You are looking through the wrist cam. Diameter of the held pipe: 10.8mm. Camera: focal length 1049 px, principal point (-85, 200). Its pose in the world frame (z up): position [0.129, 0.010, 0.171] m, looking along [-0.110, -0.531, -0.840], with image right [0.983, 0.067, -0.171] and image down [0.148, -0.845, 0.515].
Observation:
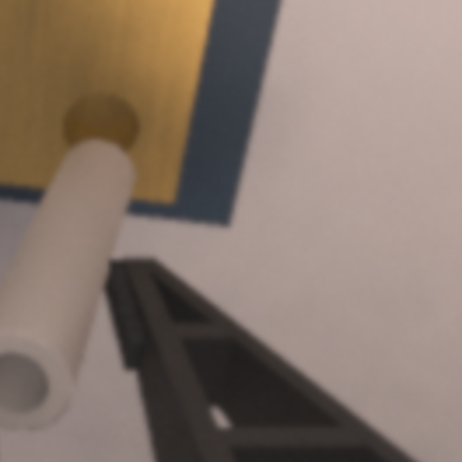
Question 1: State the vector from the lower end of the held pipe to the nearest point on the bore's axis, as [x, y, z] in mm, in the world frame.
[-0.2, 3.1, 0.0]

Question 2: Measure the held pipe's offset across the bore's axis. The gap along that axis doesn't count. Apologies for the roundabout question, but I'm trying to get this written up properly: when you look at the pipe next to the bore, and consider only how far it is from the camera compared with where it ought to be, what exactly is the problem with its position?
It's too far from the camera

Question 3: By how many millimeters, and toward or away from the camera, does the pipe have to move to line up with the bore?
3 mm toward the camera.

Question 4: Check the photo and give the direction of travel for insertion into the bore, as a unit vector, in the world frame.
[0.00, 0.00, -1.00]

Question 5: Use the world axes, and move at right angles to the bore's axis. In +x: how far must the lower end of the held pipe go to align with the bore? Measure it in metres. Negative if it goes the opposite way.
0.000

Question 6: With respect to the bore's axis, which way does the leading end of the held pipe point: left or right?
Right

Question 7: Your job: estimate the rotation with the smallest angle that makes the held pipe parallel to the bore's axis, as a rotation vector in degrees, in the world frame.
[10, 7, 0]

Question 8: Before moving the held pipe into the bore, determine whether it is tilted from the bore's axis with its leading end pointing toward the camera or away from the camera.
Away

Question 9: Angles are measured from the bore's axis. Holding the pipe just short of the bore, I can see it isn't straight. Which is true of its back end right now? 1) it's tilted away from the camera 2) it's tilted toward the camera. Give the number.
2
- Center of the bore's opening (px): (100, 127)
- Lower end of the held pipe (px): (96, 175)
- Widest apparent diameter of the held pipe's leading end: 75 px
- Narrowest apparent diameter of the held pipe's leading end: 69 px
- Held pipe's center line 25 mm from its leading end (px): (71, 239)
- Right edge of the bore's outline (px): (139, 129)
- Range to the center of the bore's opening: 16.2 cm
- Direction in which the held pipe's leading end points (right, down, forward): [0.28, -0.34, 0.90]
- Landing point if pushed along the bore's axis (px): (98, 145)
